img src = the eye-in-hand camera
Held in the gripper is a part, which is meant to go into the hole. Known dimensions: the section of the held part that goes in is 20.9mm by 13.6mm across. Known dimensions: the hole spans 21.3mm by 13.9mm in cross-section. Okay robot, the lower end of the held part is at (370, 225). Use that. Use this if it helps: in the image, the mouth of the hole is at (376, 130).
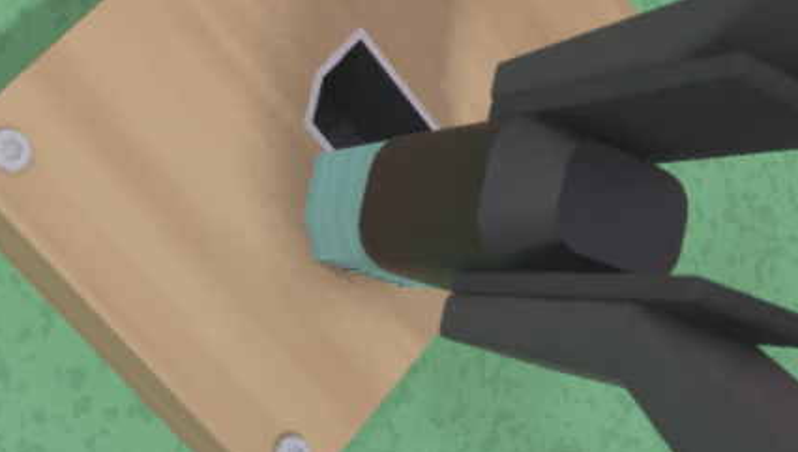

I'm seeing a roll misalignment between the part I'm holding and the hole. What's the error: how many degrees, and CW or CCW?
31° CCW
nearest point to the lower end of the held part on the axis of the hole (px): (379, 129)
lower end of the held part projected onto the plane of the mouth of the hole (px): (367, 225)
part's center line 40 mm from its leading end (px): (588, 213)
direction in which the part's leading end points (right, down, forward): [-0.44, 0.00, 0.90]
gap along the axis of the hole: 0.6 mm
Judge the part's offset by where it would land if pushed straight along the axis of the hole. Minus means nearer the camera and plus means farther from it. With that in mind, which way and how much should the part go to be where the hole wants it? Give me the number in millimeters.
+4.4 mm
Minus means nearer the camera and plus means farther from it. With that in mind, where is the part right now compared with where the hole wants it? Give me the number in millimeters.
-4.4 mm
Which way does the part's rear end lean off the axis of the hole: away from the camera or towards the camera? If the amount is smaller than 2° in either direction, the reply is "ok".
ok
